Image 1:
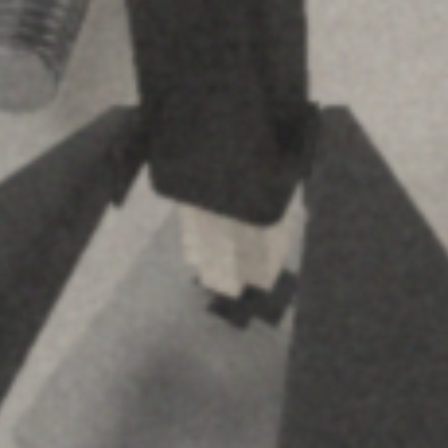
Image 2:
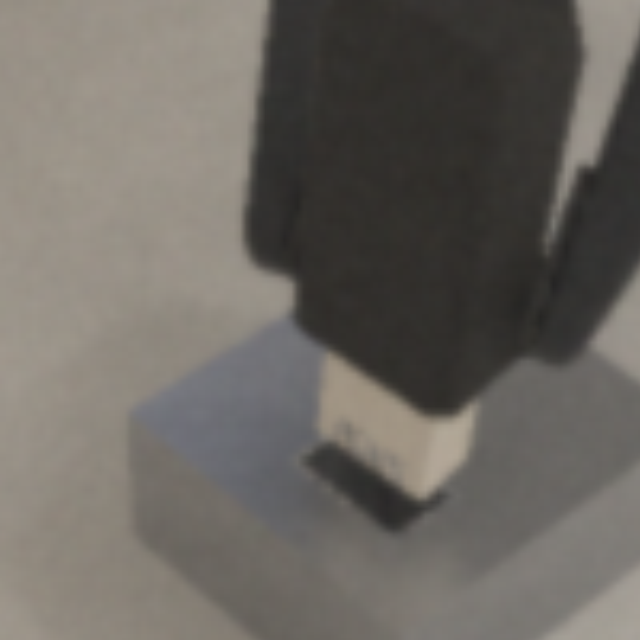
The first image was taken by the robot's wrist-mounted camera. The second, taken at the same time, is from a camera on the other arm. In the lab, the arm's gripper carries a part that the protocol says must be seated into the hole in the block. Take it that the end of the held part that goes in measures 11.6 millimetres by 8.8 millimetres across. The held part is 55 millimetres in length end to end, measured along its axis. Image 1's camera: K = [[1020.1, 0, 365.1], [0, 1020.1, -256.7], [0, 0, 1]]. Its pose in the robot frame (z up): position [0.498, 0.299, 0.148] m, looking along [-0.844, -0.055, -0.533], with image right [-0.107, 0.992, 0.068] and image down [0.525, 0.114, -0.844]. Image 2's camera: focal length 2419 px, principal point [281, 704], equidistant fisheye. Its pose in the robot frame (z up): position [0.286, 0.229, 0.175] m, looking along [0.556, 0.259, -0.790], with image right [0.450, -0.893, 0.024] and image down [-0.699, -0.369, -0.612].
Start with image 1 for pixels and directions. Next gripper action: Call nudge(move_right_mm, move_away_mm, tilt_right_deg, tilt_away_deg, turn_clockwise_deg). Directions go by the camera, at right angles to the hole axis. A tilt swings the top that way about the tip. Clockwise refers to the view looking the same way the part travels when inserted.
nudge(1.4, -0.4, 3, -6, 7)
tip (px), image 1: [239, 254]
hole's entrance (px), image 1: [249, 281]
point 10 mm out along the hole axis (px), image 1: [250, 235]
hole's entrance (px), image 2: [374, 478]
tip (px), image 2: [391, 444]
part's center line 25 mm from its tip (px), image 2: [420, 254]
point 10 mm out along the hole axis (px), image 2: [380, 399]
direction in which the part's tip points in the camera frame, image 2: [-0.05, 0.52, 0.85]
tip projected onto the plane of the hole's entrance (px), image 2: [388, 485]
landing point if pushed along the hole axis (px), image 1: [239, 278]
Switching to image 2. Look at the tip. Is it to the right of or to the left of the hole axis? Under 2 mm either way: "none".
none
